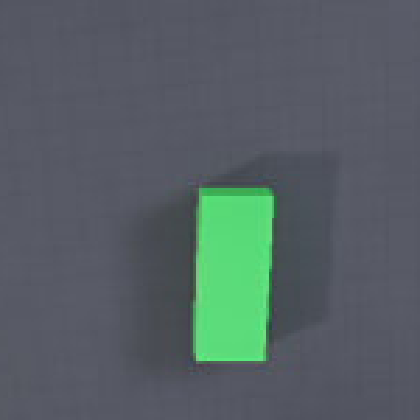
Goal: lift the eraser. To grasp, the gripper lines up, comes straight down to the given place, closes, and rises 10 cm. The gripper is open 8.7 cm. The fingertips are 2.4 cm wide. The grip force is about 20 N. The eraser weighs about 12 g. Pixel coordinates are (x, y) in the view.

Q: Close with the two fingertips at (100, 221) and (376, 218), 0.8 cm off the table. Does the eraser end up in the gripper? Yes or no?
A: Yes
